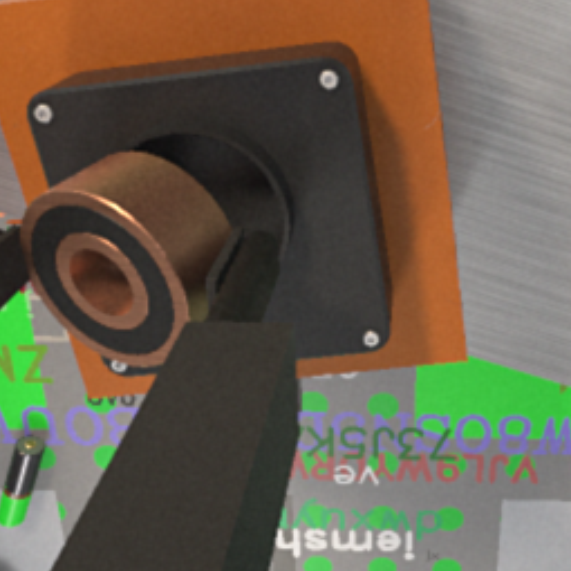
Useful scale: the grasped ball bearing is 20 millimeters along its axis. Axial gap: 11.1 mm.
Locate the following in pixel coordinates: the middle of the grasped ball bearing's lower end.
(159, 239)
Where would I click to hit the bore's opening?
(191, 222)
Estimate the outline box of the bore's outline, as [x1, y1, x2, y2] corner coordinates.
[101, 134, 282, 302]
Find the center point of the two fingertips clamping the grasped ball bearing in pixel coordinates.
(132, 252)
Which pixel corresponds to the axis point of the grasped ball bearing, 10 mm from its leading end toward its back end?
(131, 260)
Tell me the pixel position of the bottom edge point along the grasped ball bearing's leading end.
(177, 316)
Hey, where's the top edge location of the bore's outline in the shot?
(182, 134)
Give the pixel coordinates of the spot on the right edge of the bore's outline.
(282, 222)
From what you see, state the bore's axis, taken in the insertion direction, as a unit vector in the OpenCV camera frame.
[0.01, -0.36, 0.93]
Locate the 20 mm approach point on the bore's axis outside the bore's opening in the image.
(168, 256)
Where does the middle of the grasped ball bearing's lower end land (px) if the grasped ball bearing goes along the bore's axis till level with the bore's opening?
(173, 221)
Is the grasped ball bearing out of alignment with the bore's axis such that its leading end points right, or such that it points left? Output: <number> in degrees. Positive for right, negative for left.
22.0
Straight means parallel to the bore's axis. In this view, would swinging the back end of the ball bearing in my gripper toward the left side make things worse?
Yes
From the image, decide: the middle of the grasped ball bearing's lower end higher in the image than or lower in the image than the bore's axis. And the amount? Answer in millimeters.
0.3 mm higher
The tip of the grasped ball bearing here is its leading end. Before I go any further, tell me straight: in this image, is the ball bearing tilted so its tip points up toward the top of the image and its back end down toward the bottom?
Yes
